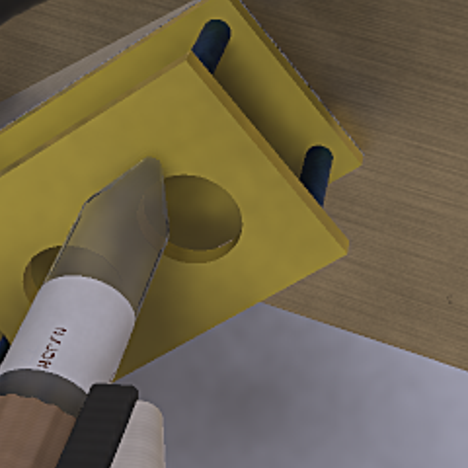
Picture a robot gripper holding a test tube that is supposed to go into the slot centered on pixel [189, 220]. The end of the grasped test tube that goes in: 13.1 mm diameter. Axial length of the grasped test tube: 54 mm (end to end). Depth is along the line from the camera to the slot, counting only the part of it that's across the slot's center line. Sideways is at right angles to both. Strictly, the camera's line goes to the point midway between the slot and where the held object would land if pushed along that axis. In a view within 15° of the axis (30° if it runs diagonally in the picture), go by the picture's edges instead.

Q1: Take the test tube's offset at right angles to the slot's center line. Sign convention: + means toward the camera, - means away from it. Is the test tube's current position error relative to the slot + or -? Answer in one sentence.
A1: The error is +.
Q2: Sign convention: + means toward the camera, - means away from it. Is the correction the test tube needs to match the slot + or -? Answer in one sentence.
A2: The correction is -.
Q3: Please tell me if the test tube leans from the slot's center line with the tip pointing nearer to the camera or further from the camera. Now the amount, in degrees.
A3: Nearer, 10°
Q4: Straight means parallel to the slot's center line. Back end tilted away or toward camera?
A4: away
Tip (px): (151, 165)
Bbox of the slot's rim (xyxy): [137, 175, 242, 263]
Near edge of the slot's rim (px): (208, 179)
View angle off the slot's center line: 40°
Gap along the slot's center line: 0.4 mm
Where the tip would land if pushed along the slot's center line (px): (152, 163)
